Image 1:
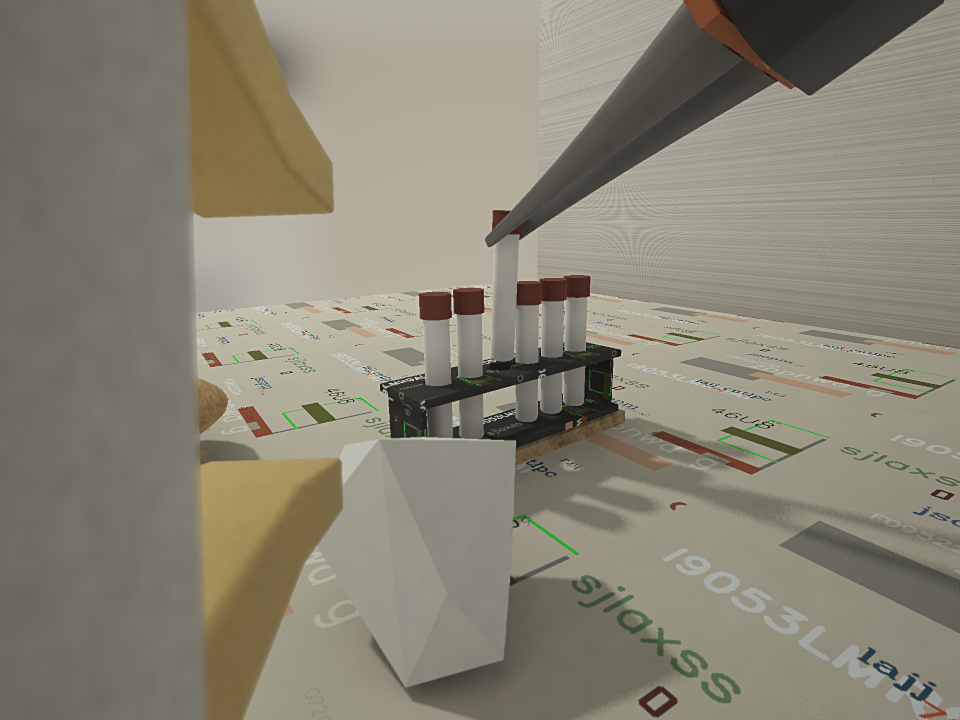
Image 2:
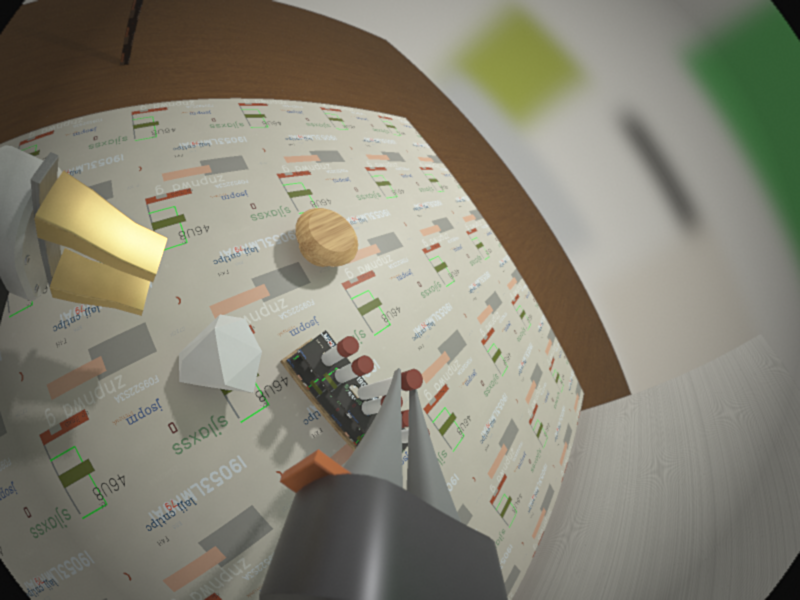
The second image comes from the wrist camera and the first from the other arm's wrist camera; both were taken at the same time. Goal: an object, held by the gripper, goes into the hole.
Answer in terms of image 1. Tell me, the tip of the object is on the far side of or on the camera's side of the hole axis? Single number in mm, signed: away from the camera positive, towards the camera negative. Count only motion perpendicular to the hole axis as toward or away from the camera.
+6.2
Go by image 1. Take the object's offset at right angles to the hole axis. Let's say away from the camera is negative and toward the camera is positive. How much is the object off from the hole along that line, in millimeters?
-6.2 mm
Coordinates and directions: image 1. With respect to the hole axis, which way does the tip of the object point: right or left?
Left
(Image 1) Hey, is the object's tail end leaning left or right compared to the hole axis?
Right
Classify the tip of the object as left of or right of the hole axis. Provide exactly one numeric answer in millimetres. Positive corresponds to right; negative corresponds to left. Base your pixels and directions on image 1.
+1.3
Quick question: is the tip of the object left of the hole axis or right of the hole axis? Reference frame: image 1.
Right
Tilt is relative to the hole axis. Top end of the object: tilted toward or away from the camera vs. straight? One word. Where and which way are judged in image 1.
toward
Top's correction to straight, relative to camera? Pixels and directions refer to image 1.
2° away from the camera.
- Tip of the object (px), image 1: (502, 358)
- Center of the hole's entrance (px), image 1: (499, 366)
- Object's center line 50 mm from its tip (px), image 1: (505, 260)
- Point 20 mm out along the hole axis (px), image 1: (499, 328)
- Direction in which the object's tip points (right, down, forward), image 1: [-0.02, 0.96, 0.28]
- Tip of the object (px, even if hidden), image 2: (363, 393)
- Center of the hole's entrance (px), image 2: (355, 392)
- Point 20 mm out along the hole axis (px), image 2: (367, 388)
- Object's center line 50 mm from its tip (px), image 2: (395, 384)
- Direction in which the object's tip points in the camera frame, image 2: [-0.58, 0.39, 0.72]
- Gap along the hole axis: 2.9 mm
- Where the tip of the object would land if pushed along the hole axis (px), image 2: (361, 393)
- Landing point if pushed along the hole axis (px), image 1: (502, 363)
